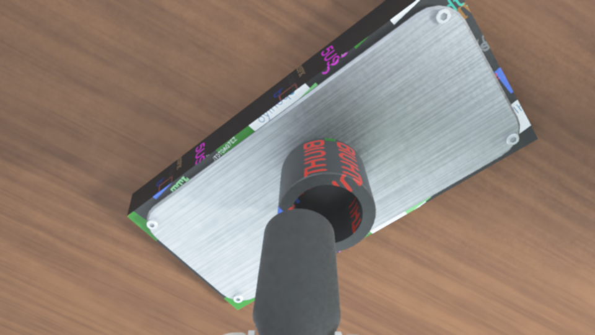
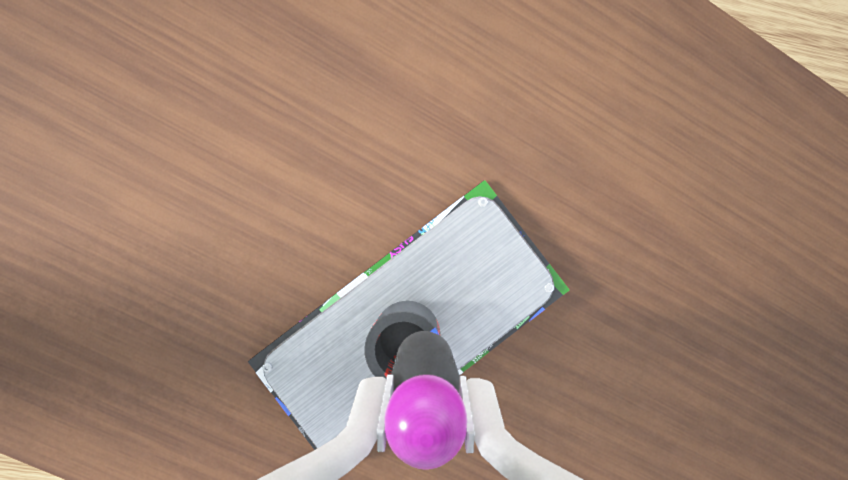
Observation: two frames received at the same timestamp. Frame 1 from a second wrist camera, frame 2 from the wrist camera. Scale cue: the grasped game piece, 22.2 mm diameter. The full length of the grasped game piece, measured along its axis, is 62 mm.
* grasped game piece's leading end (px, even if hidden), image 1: [299, 235]
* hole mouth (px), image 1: [326, 215]
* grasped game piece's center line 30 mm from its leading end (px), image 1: [296, 316]
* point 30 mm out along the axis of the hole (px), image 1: [332, 280]
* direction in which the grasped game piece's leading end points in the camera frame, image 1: [0.02, -0.54, 0.84]
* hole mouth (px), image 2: [403, 350]
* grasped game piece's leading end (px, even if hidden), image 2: [424, 359]
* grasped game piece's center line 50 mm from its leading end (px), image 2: [425, 415]
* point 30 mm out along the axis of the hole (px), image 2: [396, 378]
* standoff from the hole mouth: 10.8 mm
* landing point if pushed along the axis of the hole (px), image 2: [425, 350]
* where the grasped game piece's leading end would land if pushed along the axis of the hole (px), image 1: [299, 215]

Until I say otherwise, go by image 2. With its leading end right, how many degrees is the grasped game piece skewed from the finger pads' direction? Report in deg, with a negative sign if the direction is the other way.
-1

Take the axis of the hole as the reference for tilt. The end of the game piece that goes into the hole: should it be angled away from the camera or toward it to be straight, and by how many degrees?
Toward the camera, 4°

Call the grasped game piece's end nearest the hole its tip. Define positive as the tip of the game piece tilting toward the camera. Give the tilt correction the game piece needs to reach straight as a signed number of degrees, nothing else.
4

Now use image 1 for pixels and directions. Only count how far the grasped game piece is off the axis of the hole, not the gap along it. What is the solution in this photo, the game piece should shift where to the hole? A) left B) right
B

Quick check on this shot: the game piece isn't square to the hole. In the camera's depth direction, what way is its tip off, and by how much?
Toward the camera, 4°

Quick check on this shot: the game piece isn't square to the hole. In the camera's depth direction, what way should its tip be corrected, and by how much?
Away from the camera, 4°
